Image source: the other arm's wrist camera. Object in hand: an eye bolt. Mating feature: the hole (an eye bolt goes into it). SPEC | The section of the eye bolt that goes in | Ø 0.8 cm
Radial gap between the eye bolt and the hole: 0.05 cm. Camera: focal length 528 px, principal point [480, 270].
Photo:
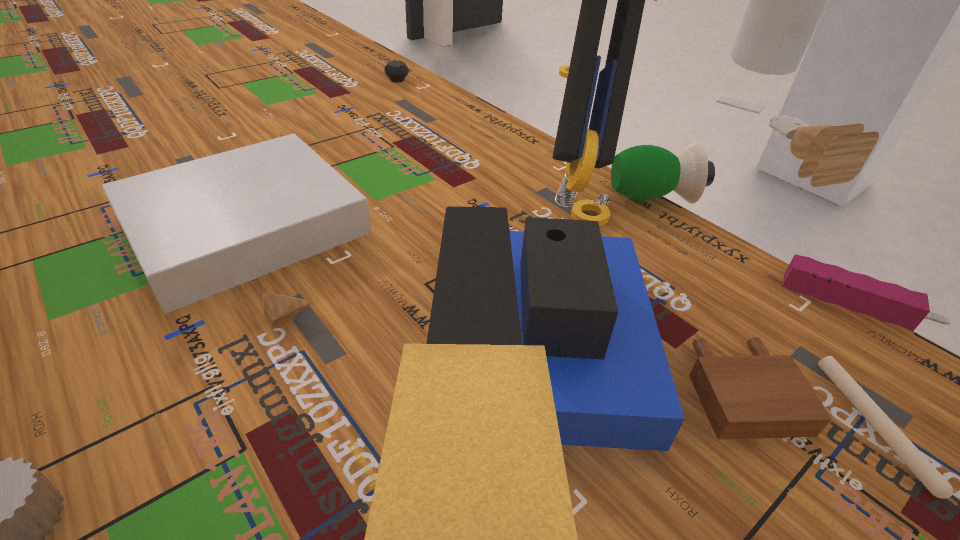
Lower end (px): [563, 201]
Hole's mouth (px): [556, 235]
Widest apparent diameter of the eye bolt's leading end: 18 px
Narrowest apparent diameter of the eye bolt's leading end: 10 px
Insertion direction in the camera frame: [-0.04, 0.76, 0.65]
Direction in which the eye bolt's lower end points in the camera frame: [-0.22, 0.67, 0.71]
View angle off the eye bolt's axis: 55 deg
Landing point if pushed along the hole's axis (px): [556, 240]
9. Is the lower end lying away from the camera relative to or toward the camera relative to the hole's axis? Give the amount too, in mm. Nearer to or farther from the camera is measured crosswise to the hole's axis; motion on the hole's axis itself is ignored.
4 mm toward
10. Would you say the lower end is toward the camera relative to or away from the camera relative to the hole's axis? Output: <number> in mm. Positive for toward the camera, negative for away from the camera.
4
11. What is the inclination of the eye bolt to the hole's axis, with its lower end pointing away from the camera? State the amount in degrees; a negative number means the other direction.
4
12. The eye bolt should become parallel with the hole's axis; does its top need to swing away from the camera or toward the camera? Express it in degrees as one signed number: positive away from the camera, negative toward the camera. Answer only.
4
